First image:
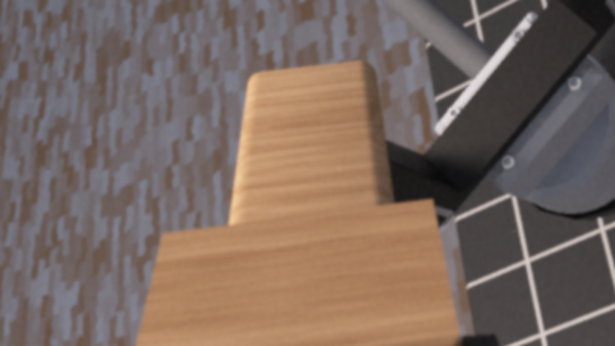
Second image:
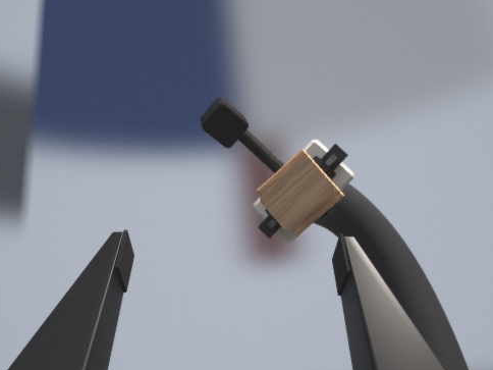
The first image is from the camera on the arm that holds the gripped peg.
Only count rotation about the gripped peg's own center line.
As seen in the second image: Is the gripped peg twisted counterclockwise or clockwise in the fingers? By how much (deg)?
clockwise, 6°

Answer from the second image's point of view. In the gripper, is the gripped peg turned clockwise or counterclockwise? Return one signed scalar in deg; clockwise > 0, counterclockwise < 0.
+6
